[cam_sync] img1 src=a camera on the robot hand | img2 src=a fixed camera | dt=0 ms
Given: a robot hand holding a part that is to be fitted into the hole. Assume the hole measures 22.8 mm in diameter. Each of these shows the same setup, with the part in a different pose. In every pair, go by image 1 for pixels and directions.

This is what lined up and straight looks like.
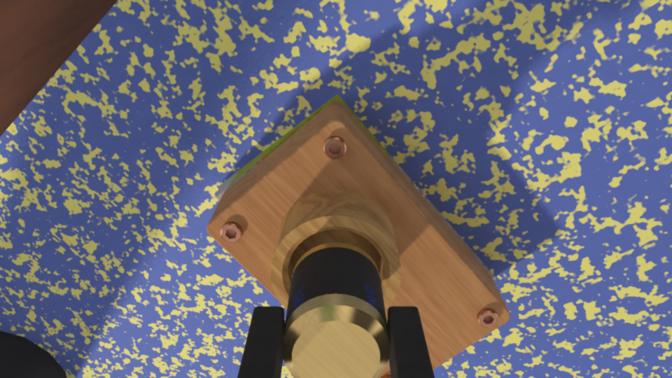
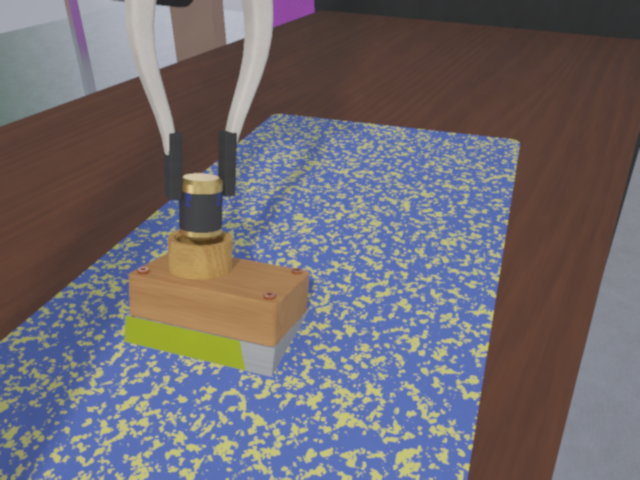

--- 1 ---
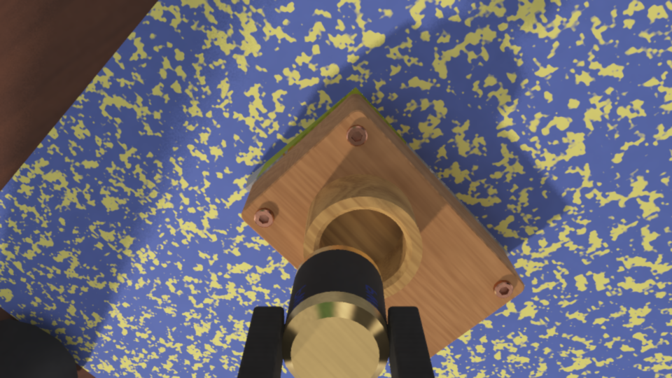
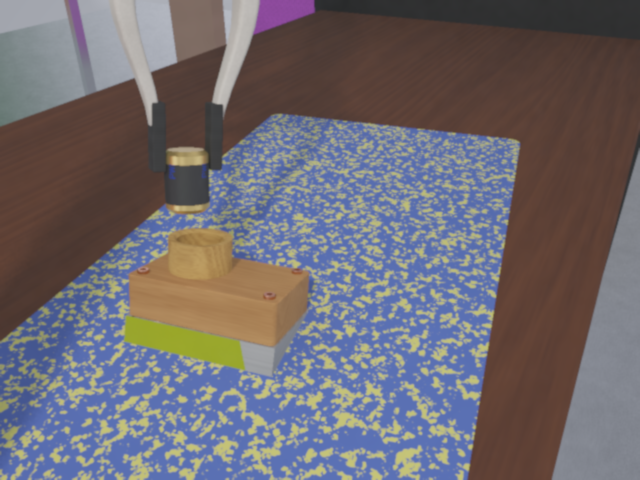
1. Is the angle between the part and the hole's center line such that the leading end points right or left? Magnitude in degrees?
Right, 1°
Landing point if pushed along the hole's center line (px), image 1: (338, 252)
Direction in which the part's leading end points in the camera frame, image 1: [0.03, -0.32, 0.95]
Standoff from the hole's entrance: 13.9 mm

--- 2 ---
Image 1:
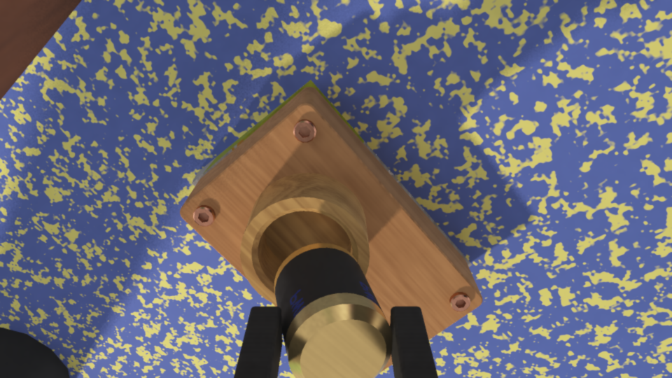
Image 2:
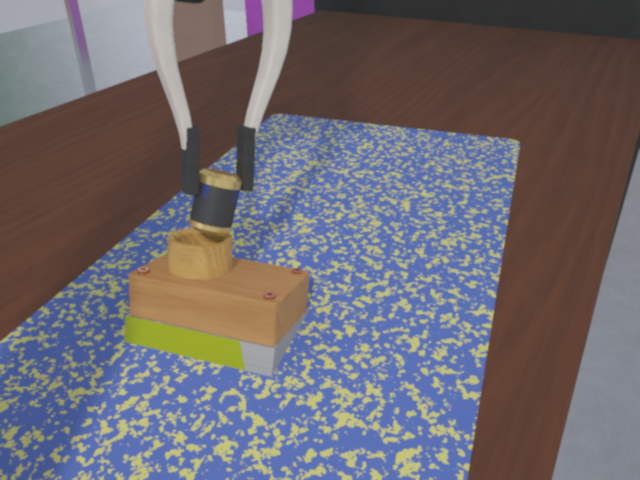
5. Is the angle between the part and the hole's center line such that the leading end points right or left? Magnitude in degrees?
Left, 12°
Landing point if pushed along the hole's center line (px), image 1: (317, 269)
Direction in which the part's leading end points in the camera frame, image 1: [-0.21, -0.36, 0.91]
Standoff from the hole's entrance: 4.1 mm
